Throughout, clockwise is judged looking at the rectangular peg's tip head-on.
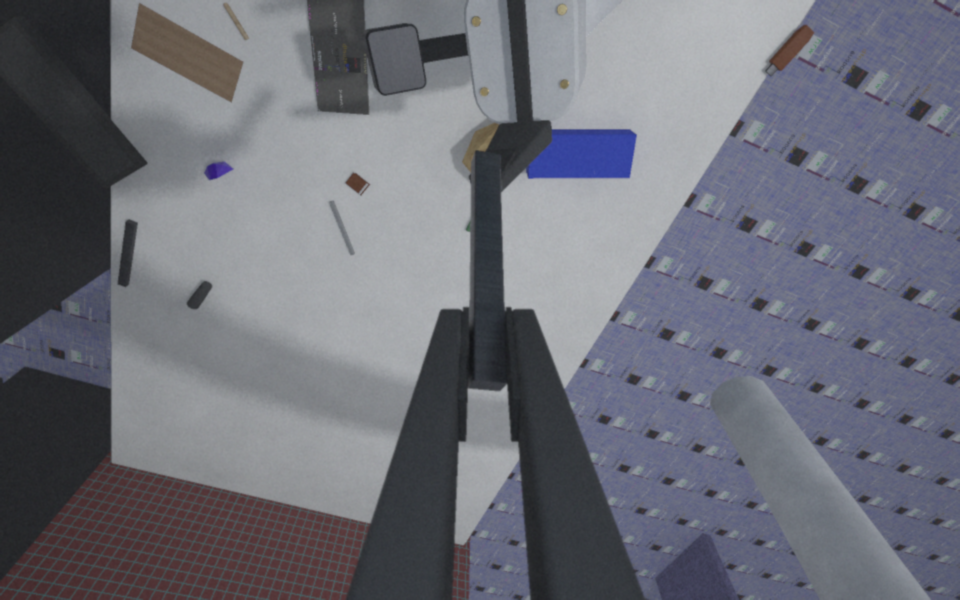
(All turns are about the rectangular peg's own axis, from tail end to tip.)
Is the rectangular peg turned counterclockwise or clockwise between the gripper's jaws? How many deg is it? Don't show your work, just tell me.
counterclockwise, 15°

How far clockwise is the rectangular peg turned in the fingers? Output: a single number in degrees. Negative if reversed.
-15

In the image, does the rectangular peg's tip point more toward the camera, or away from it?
away
